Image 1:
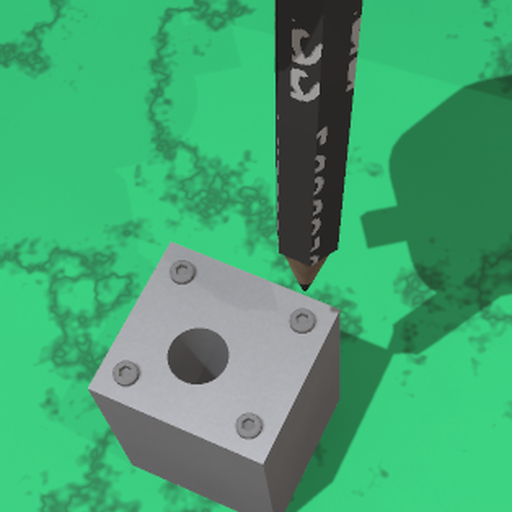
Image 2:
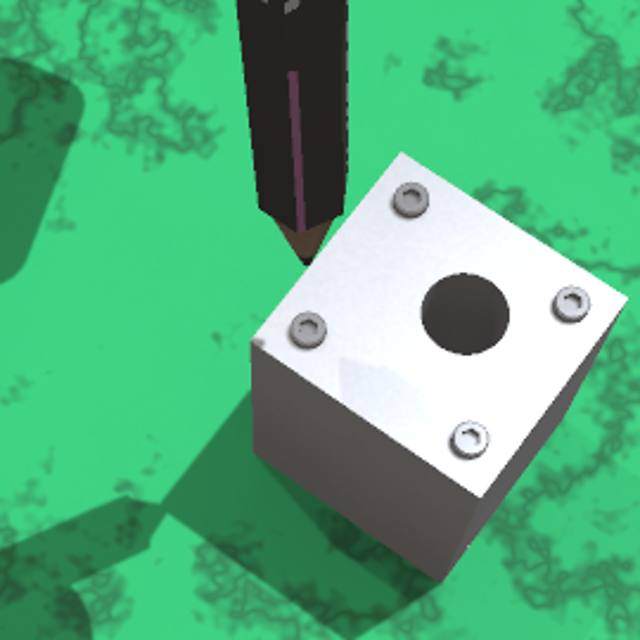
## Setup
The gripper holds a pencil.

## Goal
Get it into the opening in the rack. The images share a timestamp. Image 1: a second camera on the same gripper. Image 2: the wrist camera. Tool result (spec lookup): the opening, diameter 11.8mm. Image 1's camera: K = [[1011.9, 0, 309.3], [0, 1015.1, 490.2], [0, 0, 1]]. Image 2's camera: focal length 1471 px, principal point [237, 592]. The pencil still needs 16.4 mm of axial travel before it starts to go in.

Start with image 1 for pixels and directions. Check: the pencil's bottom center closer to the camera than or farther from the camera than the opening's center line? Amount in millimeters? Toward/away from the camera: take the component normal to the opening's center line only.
Farther, 1 mm
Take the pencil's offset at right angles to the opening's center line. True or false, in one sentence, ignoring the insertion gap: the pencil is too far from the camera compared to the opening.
True, it is too far from the camera.
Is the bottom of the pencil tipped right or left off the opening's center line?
Left
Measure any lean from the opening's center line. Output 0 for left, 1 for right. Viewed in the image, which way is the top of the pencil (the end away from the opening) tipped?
1
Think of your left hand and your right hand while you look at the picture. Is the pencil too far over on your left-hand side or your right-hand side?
It's too far over on the right-hand side.
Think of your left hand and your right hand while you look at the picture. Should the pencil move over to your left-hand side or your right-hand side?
It should move over to the left-hand side.
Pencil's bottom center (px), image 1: [304, 288]
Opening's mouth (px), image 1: [198, 355]
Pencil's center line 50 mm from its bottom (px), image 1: [313, 97]
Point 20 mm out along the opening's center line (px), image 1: [182, 305]
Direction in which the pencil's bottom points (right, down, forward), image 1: [-0.03, 0.30, 0.95]
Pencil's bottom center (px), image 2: [306, 262]
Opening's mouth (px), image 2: [465, 313]
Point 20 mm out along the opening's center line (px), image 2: [487, 241]
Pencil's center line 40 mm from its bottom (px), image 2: [296, 64]
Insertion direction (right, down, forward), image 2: [0.02, 0.25, 0.97]
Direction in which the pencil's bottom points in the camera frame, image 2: [0.07, 0.26, 0.96]
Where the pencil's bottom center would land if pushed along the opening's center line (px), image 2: [303, 319]
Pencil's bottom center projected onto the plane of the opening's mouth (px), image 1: [307, 330]
